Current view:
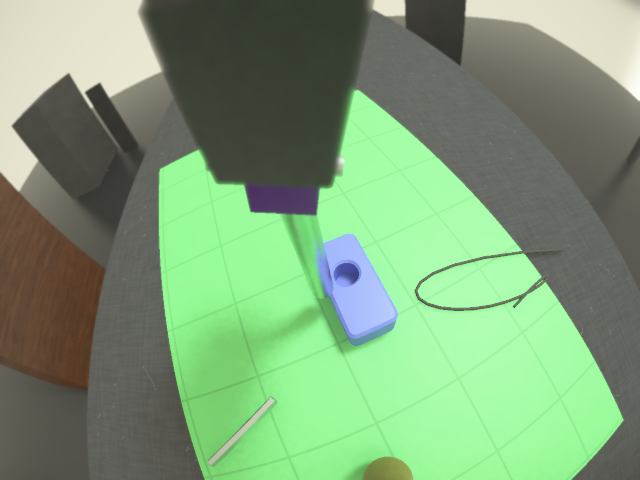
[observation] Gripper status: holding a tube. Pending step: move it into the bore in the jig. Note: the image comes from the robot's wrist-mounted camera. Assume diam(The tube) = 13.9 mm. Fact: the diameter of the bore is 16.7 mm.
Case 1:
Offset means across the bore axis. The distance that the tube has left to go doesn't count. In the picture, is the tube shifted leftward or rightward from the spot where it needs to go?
It's shifted leftward.
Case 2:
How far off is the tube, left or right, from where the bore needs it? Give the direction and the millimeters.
16.8 mm left
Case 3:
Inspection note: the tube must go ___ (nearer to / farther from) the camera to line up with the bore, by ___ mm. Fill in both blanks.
Farther from, 9.3 mm
